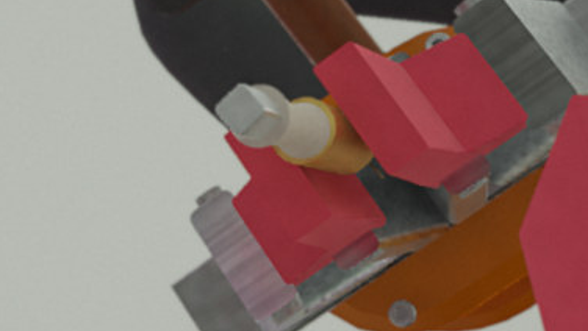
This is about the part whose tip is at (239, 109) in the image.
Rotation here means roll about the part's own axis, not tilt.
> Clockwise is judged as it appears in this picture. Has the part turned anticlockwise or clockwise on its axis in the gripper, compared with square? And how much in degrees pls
6° anticlockwise

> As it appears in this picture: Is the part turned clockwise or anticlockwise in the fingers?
anticlockwise
